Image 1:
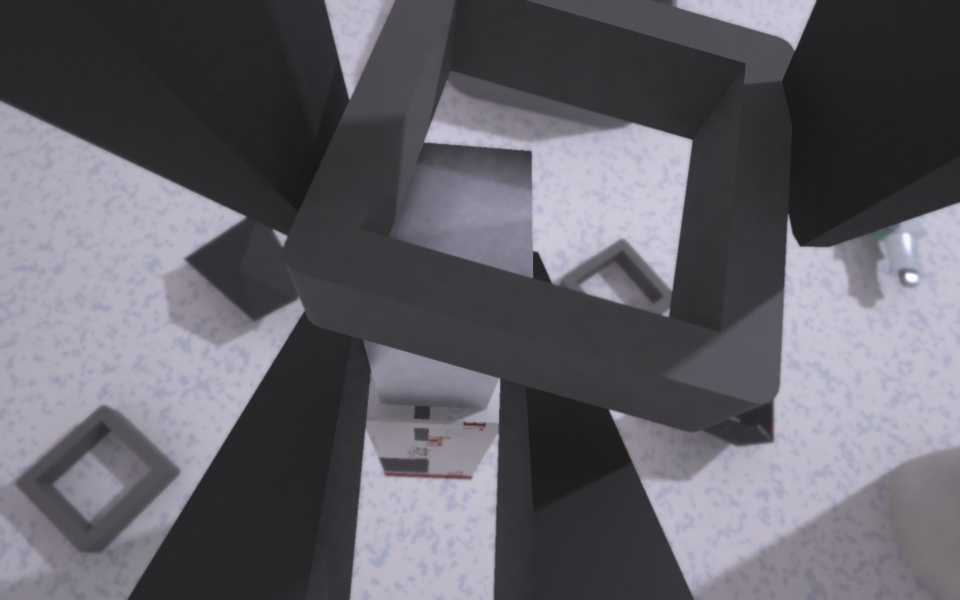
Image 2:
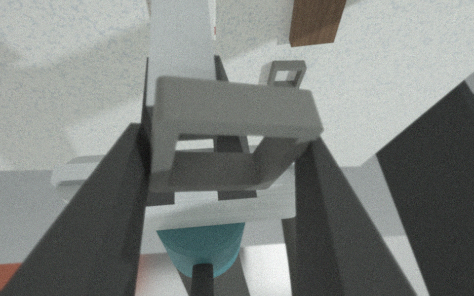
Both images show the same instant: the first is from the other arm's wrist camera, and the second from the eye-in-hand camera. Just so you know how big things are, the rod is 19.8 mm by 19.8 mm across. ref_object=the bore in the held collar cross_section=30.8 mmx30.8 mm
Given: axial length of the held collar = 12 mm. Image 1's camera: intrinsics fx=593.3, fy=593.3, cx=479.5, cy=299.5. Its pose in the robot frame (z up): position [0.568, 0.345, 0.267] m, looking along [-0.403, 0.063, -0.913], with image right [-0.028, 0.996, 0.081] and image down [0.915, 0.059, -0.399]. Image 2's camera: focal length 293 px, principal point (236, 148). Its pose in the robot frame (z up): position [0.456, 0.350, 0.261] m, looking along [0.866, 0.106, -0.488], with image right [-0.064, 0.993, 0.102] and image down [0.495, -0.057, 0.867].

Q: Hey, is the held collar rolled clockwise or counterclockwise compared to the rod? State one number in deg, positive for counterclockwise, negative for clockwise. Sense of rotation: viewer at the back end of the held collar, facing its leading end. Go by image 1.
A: -12.8

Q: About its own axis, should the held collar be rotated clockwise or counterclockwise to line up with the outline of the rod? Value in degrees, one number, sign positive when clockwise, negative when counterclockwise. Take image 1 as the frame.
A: -12.8

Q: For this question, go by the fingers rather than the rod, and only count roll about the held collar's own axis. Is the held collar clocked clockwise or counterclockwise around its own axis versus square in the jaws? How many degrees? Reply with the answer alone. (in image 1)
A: Clockwise, 12.9°

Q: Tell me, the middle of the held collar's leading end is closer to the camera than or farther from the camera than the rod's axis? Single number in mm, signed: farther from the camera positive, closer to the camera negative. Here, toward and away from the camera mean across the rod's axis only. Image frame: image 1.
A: 2.1
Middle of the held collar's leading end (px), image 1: (546, 208)
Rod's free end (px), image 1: (446, 214)
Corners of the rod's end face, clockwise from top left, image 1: (368, 137), (531, 150), (533, 299), (348, 287)
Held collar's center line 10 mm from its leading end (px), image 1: (568, 153)
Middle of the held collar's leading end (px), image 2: (222, 127)
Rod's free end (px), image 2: (185, 124)
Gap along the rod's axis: 2.3 mm
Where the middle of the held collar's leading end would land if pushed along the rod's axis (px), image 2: (221, 121)
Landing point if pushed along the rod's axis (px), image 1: (542, 219)
